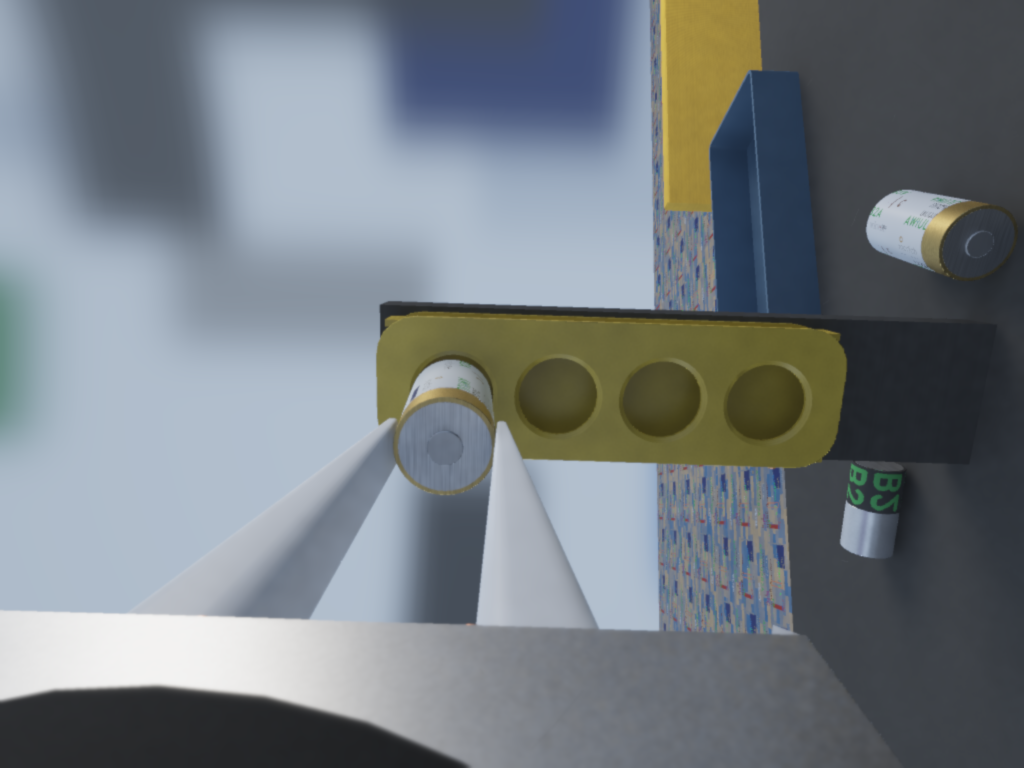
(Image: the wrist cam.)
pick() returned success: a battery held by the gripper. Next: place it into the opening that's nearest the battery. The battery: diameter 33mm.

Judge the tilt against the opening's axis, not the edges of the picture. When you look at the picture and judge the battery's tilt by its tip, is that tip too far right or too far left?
The tip is too far left.
